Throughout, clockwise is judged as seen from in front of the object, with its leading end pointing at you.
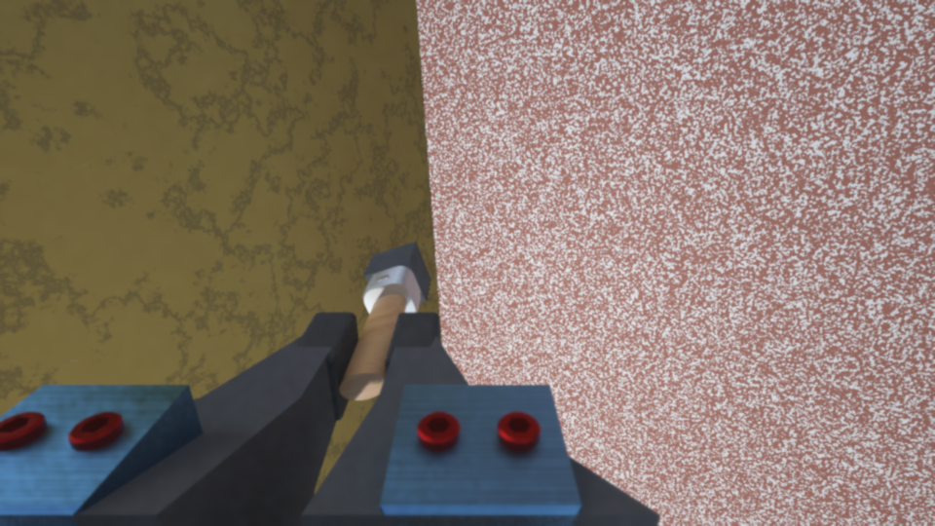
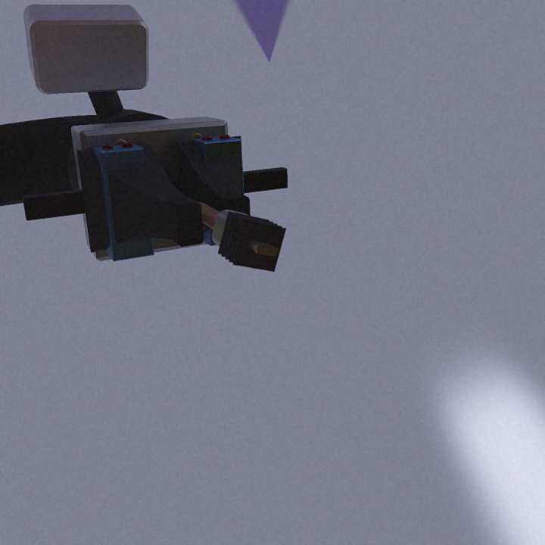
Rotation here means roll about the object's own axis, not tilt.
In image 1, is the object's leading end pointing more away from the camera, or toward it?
away

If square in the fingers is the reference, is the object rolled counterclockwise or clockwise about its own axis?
clockwise
